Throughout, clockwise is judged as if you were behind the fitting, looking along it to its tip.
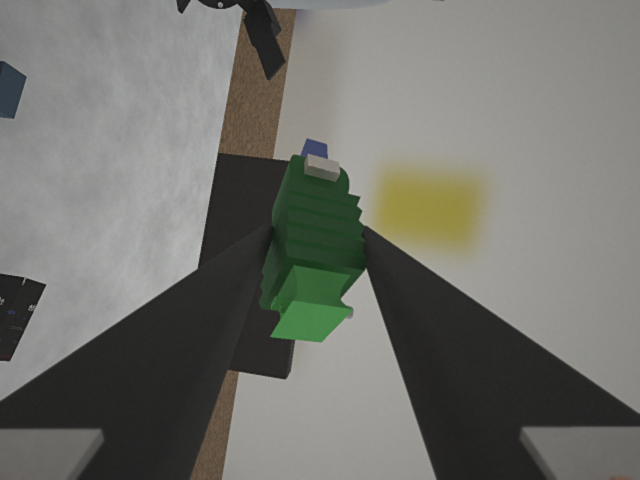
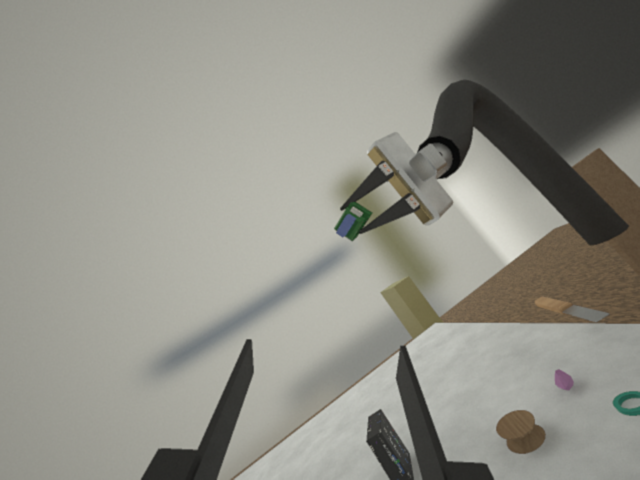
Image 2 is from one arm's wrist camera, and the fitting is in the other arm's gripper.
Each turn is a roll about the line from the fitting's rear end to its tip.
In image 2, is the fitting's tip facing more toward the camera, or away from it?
toward

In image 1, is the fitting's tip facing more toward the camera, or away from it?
away

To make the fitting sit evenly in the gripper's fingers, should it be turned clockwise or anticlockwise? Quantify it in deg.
anticlockwise, 19°

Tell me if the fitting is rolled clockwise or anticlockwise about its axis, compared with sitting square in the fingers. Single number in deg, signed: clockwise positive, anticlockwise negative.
19
